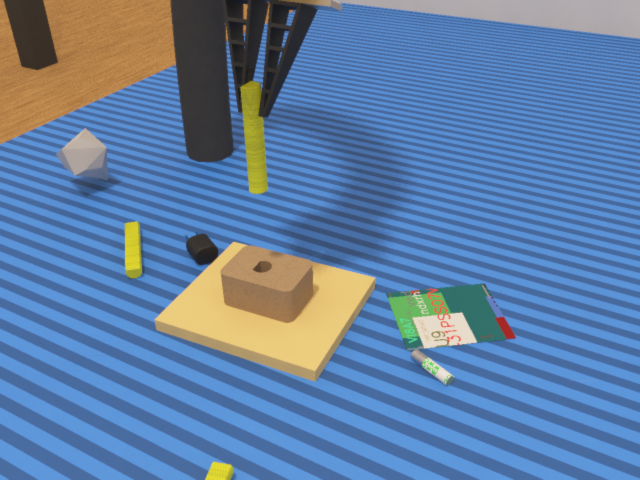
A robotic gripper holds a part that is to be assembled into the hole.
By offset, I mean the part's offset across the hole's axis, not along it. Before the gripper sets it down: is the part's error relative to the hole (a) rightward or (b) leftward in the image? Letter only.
a
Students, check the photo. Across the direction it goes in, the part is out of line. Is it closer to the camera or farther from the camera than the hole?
Farther
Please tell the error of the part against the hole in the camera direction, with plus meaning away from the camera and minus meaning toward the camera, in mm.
+3.4 mm
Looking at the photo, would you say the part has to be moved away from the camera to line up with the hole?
No
